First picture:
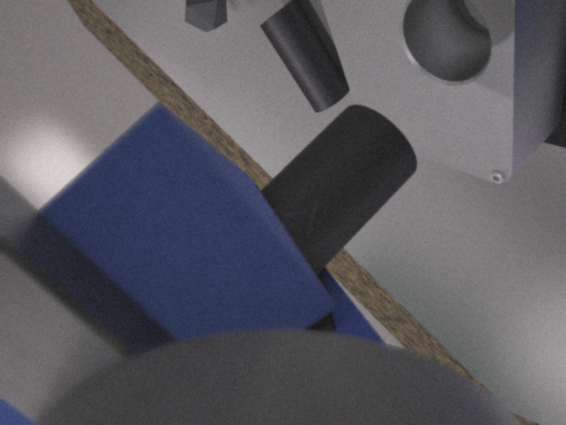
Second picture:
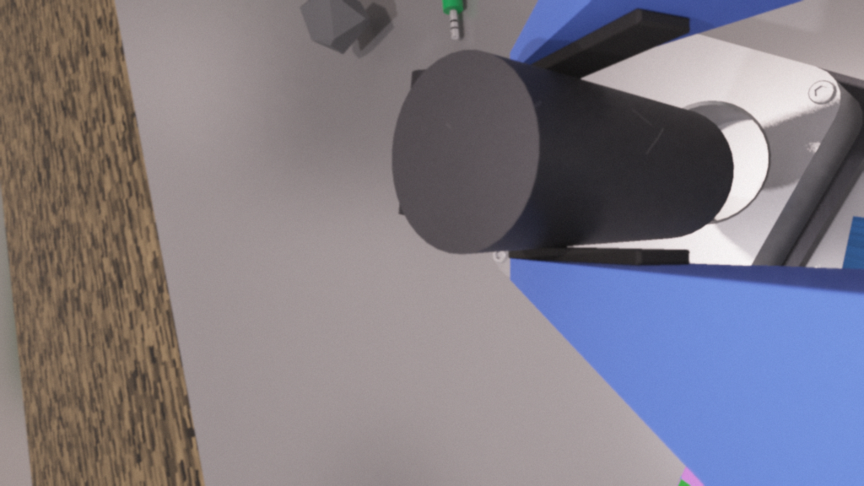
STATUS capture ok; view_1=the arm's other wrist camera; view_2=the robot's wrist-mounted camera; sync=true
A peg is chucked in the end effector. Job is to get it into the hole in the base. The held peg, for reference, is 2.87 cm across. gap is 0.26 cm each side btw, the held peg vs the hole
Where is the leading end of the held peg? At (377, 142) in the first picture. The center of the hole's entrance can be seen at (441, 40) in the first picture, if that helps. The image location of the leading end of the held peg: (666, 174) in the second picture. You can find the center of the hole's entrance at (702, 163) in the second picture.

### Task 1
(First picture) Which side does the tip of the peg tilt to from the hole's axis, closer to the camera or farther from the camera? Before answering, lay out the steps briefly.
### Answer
If it were straight, the peg would be seen about 62° from end-on
It's seen about 64° from end-on
Its back end leans 64 - 62 = 2° farther from the camera, so its tip points closer to the camera
Answer: Closer

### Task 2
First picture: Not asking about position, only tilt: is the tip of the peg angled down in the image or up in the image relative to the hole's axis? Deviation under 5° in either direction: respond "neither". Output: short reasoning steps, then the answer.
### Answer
Tip at (377, 142)
30 mm back along its center line: (310, 210)
If it were straight, that would be at (309, 208)
The difference has a component of 2.5 px down in the image
At about 3.42 px/mm, that's 2.5 / 3.42 = 0.7 mm
Its back end leans asin(0.7 / 30) = 1° that way, so its tip points up in the image
Answer: neither

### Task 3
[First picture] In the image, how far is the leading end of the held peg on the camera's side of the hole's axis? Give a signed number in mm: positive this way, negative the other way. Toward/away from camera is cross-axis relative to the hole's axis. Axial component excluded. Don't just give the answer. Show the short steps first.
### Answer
The first picture: tip at (377, 142), hole at (441, 40)
The second picture: tip at (666, 174), hole at (702, 163)
Let g be the gap along the axis, d the offset away from the first picture's camera, and s the offset downward in the first picture
s ≈ 9.9 mm
In the first picture it looks 29.8 mm out along the axis: 0.74 g + 0.68 d - 0.03 s = 29.8
In the second picture it looks 4.2 mm across the axis (down is positive): 0.58 d + 0.82 s = 4.2
Solving: g = 46.9 mm, d = -6.8 mm
Answer: 6.8

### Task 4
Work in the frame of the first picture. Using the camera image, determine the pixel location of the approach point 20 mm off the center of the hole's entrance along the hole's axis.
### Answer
(403, 75)

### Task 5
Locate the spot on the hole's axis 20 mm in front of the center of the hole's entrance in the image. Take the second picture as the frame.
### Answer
(674, 156)

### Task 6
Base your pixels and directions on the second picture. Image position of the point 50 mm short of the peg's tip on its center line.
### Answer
(529, 160)

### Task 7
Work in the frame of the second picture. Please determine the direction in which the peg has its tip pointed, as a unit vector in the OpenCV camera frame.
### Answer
[0.71, -0.03, 0.70]

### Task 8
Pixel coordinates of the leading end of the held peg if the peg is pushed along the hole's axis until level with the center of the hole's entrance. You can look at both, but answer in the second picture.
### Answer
(735, 187)

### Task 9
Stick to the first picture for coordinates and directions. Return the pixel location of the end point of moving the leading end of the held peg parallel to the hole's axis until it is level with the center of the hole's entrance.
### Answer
(473, 50)
